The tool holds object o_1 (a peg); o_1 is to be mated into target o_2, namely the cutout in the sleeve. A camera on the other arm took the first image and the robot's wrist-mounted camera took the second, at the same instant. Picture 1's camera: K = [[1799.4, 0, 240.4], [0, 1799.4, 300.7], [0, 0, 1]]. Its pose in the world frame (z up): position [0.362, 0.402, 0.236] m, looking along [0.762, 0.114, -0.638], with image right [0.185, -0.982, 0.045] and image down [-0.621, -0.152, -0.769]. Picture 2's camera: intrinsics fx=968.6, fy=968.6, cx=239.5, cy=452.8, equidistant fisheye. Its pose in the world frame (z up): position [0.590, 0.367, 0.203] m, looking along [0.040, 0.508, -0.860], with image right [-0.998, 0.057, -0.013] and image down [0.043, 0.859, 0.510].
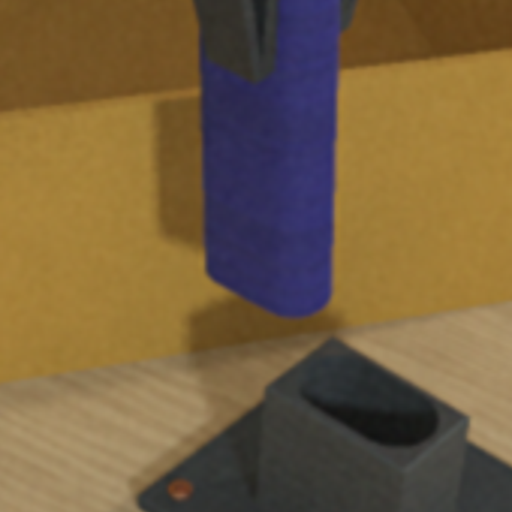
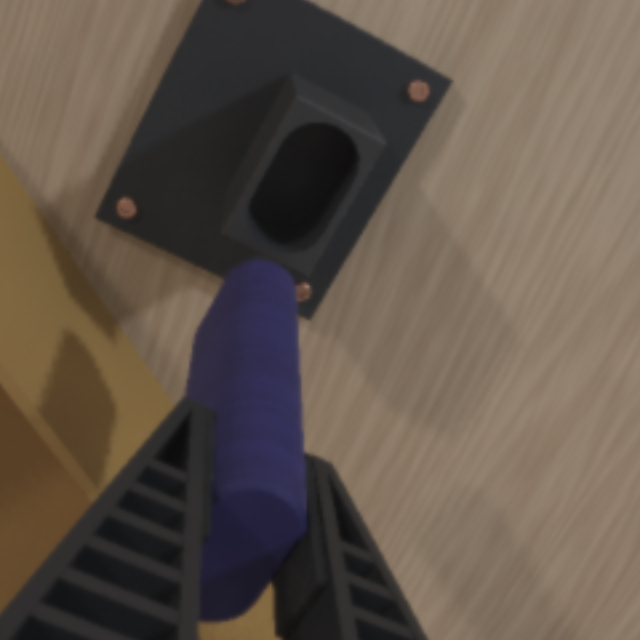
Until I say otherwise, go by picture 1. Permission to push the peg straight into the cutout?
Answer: Not yet. Tilt the peg's back end 3.2° right, pivoting on its tip. Move the peg 18 mm right and 13 mm closer to the camera. Then guide it straight in.
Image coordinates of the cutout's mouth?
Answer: (367, 400)
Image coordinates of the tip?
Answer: (267, 284)
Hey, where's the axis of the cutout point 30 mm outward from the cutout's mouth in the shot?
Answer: (384, 258)
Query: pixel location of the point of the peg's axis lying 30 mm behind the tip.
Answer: (267, 132)
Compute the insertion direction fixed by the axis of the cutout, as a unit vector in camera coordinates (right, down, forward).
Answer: [-0.04, 0.77, 0.64]
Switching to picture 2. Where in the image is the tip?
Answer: (244, 316)
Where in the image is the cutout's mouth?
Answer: (302, 189)
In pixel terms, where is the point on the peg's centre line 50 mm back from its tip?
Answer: (234, 483)
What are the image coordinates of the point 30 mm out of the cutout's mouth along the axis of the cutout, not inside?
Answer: (312, 240)
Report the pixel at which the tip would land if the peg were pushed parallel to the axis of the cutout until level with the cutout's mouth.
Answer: (244, 292)
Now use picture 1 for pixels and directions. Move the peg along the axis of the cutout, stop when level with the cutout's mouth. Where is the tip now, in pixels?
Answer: (263, 337)
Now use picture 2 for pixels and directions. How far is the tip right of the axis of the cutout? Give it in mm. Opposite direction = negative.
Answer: -12
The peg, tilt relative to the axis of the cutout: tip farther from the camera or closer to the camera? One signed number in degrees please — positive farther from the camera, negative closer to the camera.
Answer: -3.3
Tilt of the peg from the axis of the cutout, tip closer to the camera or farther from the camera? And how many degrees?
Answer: Closer, 3.3°
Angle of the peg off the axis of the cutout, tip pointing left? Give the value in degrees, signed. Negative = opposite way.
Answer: -1.2
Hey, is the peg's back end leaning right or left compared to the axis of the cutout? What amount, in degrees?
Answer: Left, 1.2°
